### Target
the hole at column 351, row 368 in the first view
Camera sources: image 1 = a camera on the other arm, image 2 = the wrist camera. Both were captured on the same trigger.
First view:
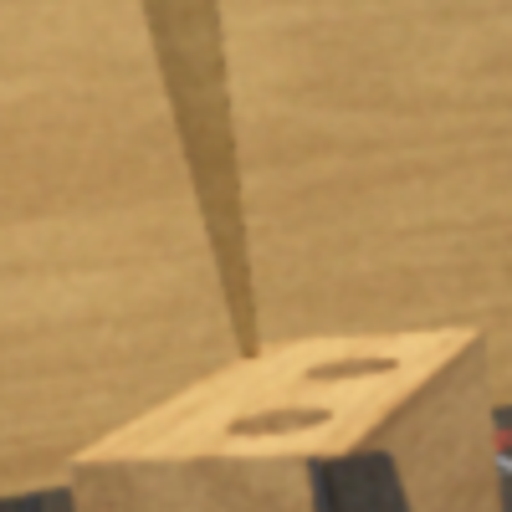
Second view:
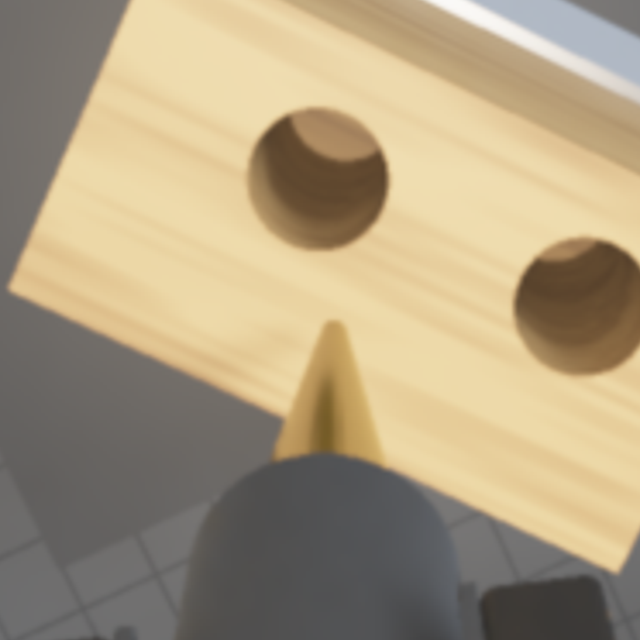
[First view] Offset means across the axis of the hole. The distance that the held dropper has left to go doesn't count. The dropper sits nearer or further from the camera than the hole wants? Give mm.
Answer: Nearer, 1.9 mm.

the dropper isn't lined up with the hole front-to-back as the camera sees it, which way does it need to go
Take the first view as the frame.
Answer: back, away from the camera

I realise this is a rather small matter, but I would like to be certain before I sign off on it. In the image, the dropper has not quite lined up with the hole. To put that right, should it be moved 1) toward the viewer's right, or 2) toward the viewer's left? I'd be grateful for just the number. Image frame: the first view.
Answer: 1

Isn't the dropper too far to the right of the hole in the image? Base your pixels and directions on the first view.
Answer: No

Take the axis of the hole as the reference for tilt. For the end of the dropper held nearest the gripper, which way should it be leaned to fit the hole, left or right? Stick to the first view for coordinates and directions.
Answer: right

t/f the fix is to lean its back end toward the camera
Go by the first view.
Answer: false
